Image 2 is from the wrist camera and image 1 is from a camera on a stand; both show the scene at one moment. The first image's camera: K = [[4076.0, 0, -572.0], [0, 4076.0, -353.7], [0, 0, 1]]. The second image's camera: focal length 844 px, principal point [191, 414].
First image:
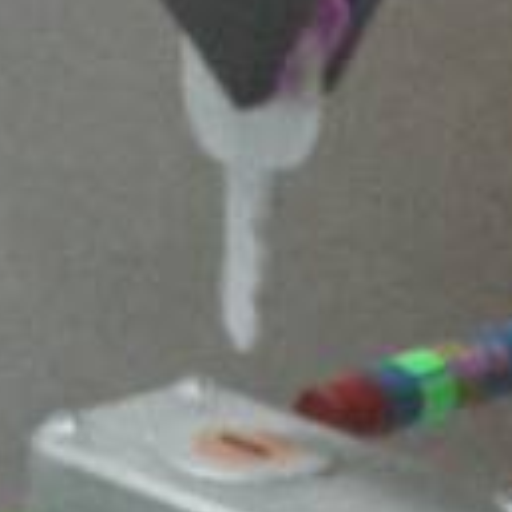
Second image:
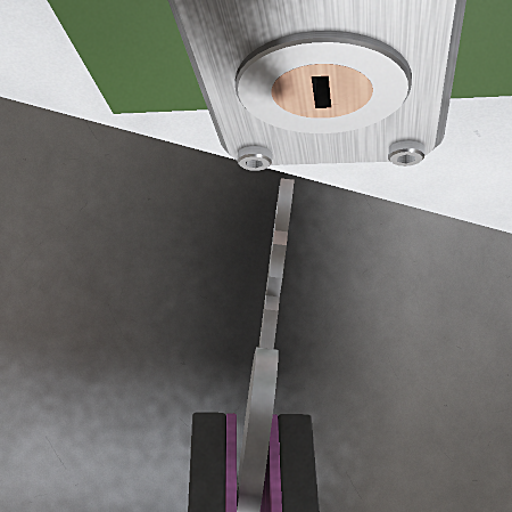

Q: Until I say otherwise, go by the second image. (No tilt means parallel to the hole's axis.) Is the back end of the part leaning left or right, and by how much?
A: Left, 4.1°
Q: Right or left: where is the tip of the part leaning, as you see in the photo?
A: right
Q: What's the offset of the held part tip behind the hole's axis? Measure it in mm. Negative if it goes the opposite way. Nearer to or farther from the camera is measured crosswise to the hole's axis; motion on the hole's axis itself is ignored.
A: 4.5
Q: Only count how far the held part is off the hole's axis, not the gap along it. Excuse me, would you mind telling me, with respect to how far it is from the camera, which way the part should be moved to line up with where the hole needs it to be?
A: Nearer the camera
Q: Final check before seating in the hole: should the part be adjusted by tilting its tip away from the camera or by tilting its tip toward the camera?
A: It should be adjusted by tilting its tip 6.3° away from the camera.
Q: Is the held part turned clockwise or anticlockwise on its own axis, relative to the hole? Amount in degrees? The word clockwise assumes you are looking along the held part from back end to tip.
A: Clockwise, 10.4°
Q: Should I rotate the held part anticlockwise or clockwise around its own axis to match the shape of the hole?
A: Anticlockwise
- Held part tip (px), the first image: [248, 349]
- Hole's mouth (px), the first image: [244, 445]
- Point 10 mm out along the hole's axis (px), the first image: [247, 371]
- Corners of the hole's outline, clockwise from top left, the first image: [215, 438], [227, 435], [274, 452], [262, 456]
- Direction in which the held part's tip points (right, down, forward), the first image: [-0.01, 1.00, 0.03]
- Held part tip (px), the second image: [287, 181]
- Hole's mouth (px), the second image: [321, 92]
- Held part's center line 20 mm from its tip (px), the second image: [269, 323]
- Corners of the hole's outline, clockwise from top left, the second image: [311, 76], [328, 75], [331, 107], [315, 108]
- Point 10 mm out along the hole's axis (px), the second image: [318, 161]
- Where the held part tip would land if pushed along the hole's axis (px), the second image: [290, 109]
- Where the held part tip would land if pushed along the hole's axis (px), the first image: [245, 429]
